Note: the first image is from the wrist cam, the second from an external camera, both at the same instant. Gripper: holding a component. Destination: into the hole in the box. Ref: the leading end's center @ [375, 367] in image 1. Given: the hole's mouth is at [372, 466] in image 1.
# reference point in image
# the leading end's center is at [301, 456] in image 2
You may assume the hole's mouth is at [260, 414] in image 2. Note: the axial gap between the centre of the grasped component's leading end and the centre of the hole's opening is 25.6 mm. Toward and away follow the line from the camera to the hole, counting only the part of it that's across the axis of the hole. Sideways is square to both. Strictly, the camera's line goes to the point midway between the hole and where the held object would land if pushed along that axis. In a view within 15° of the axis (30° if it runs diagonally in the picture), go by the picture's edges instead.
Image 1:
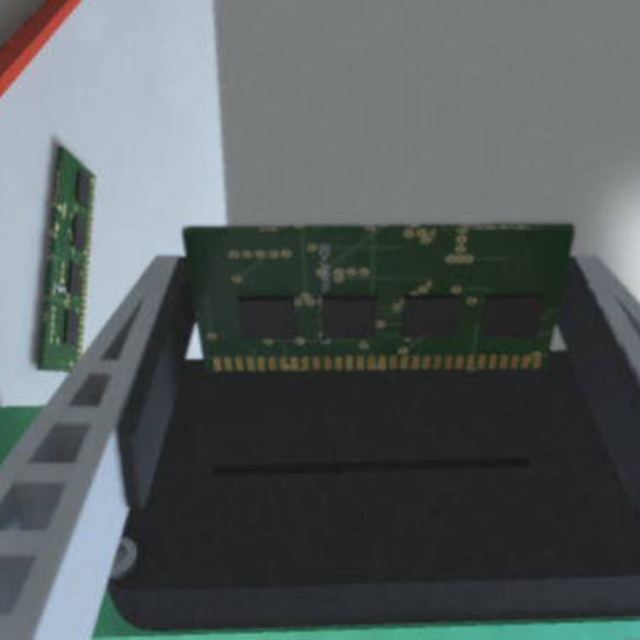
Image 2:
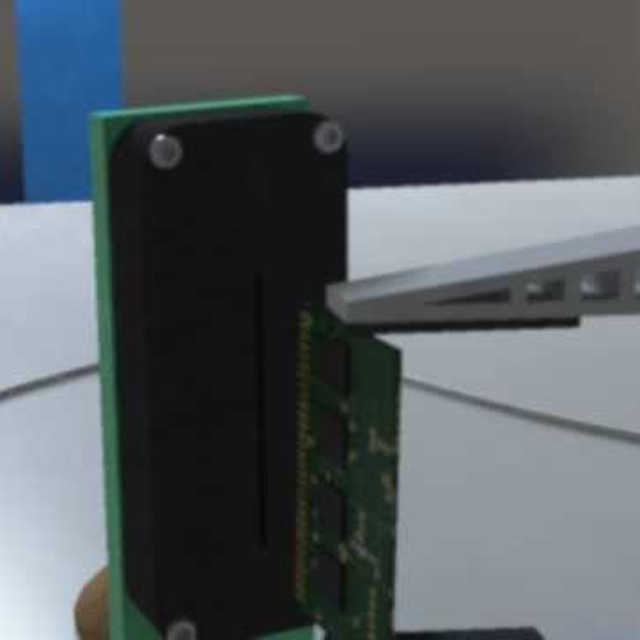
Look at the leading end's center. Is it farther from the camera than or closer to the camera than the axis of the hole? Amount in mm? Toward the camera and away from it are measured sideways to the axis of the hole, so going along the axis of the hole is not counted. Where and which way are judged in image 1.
farther, 4.9 mm
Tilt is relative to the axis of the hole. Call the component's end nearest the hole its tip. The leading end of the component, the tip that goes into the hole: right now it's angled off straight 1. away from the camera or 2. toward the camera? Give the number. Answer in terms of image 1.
2
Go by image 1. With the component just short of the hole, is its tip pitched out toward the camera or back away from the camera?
Out toward the camera
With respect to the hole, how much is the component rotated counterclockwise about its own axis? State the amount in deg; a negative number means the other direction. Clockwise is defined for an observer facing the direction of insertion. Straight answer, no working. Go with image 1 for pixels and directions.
-1.5
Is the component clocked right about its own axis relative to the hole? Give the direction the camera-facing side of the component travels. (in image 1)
no
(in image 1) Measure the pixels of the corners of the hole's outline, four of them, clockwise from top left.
[218, 465], [525, 457], [528, 466], [217, 475]
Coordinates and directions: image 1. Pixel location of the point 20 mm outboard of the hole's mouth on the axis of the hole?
[375, 408]
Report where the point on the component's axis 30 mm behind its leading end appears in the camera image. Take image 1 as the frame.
[377, 247]
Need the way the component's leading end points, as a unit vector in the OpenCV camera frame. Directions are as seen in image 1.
[0.01, 0.82, 0.57]
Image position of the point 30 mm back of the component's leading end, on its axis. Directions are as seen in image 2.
[380, 515]
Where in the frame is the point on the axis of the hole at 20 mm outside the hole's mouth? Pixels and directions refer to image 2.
[308, 444]
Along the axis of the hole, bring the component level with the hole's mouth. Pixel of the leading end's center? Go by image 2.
[240, 416]
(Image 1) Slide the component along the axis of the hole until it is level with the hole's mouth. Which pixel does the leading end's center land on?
[372, 443]
